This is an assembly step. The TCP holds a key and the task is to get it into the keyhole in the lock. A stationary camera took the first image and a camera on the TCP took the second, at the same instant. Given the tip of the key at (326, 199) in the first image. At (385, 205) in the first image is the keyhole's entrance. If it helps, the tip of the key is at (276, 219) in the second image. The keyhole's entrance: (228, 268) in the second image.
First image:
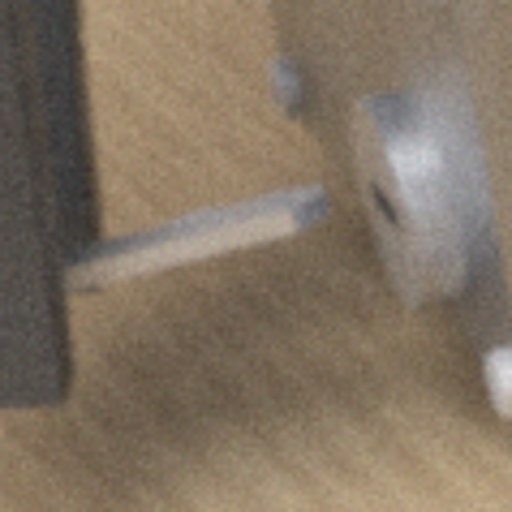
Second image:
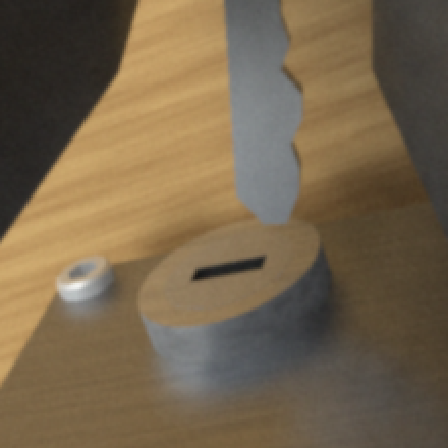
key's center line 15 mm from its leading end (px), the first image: (159, 244)
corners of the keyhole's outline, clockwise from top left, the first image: (370, 177), (394, 209), (399, 234), (375, 202)
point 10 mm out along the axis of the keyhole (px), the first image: (273, 235)
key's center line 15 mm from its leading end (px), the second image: (267, 70)
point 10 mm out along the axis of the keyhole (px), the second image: (196, 178)
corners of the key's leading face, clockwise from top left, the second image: (266, 215), (288, 214), (286, 223), (264, 224)
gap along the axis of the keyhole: 3.7 mm
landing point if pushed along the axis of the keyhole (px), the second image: (287, 253)
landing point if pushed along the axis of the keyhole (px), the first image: (367, 188)
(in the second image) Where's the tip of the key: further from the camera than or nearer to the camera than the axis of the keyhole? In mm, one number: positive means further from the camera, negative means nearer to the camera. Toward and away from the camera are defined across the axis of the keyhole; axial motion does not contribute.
-1.5
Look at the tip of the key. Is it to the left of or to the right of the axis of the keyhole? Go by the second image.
right
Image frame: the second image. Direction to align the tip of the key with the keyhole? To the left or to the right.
left
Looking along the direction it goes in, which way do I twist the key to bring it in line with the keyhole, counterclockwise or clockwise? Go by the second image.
Twist it 8° clockwise.
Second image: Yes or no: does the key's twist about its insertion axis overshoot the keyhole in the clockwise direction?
No
